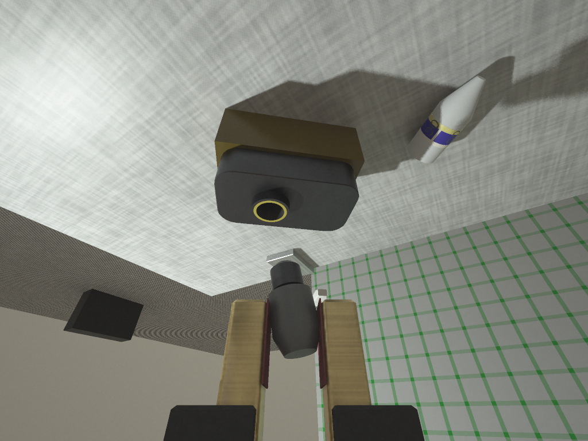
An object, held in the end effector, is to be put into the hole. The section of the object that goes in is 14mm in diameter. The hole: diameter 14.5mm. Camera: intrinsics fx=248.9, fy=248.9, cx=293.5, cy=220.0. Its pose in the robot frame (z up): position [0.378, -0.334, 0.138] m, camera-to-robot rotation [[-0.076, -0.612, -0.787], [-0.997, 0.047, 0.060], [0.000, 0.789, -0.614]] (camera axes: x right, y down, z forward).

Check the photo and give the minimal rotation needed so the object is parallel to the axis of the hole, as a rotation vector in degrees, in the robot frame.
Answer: [-11, -2, 0]

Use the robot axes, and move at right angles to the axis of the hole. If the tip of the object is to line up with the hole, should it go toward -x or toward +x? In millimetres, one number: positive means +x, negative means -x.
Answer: 5.3

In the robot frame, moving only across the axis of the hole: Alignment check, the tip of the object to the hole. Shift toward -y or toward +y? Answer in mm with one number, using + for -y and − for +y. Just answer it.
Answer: -7.6

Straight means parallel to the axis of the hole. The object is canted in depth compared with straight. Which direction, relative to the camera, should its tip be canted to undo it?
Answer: Toward the camera

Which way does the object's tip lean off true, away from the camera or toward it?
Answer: Away

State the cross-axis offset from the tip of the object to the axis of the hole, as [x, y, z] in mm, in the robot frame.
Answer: [5.3, 7.6, 0.0]

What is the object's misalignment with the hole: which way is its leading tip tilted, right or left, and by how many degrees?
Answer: Left, 10 degrees

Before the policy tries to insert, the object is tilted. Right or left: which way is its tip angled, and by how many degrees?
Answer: Left, 10 degrees

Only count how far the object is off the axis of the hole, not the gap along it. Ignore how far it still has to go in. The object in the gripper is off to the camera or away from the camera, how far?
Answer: Away from the camera, 4.0 mm.

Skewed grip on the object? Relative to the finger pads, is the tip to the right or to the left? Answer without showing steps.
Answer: Left

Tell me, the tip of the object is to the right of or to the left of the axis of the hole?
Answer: Right

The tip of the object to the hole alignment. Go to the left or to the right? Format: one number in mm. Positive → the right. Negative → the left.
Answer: -8.3

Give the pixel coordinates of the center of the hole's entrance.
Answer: (270, 211)

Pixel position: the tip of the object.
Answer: (284, 266)

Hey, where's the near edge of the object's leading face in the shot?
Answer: (285, 260)

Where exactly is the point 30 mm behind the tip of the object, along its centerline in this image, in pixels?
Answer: (296, 332)

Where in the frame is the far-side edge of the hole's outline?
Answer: (270, 220)

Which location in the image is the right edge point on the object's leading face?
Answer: (294, 264)

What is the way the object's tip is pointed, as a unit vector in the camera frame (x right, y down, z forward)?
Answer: [-0.18, -0.75, 0.64]

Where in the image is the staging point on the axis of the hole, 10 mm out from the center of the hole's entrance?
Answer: (269, 227)

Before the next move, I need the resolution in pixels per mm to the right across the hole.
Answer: 1.9

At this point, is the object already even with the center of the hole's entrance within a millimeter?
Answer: No

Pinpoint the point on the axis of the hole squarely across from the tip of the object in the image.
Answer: (266, 261)

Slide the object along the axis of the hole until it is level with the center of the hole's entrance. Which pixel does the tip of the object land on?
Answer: (285, 217)
